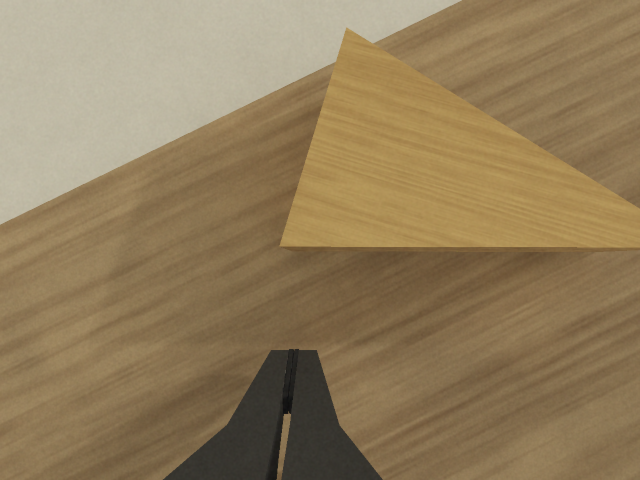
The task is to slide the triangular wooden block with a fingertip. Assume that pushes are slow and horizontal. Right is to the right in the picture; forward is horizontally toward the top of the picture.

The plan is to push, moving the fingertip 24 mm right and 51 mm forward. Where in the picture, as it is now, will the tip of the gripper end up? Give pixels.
[366, 200]

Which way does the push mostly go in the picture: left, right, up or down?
up

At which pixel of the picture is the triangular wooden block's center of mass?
[421, 186]

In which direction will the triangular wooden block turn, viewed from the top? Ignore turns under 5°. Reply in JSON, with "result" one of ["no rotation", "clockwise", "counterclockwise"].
{"result": "clockwise"}

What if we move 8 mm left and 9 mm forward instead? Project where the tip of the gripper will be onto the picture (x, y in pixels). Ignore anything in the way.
[269, 329]

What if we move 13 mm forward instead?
[294, 316]
